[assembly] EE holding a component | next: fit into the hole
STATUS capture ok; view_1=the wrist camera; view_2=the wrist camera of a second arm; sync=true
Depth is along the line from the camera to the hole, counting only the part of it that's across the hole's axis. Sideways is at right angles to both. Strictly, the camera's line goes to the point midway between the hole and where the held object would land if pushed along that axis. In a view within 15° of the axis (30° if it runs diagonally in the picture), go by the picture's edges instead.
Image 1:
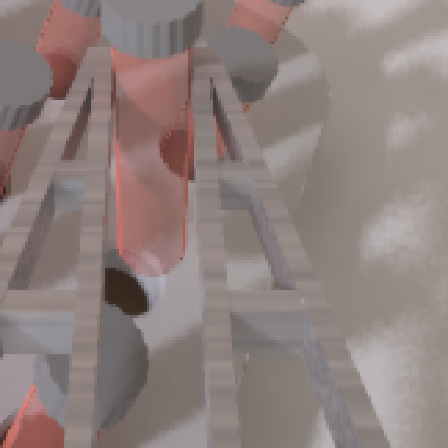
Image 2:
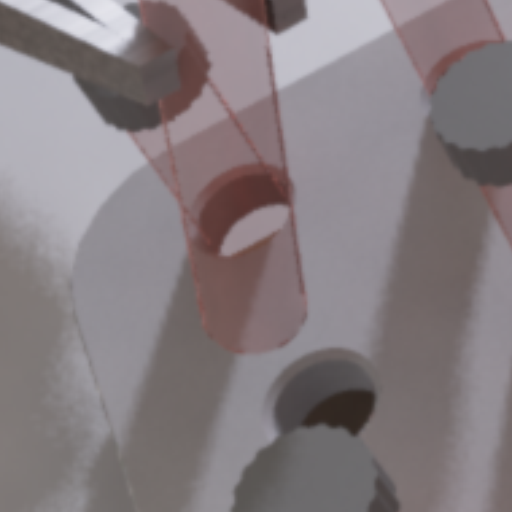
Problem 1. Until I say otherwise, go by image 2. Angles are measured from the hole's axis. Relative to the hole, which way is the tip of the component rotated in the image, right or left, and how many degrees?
Left, 19 degrees

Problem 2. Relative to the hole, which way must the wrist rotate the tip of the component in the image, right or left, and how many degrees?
Right, 19 degrees

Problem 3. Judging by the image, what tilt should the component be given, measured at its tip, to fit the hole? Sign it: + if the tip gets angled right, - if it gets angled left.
19°

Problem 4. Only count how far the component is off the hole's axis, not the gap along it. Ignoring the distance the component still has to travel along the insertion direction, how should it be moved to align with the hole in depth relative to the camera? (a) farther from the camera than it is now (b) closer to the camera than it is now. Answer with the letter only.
b
